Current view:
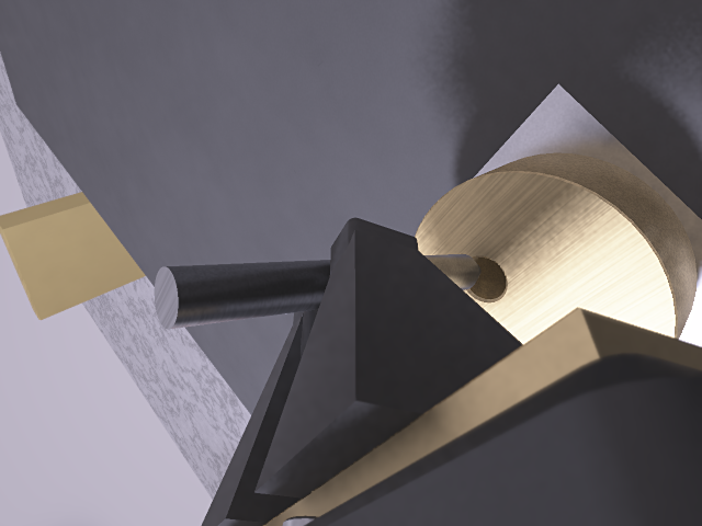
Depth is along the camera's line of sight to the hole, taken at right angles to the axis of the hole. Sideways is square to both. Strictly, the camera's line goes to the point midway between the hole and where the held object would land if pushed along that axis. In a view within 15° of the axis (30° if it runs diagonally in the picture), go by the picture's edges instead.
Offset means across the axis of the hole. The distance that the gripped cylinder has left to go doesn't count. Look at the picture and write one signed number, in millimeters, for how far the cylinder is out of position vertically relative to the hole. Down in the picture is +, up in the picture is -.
-3 mm

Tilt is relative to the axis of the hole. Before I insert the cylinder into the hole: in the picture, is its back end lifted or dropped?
Lifted

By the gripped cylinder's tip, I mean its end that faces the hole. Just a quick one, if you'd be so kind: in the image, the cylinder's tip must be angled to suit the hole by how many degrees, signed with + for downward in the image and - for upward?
-16.2°
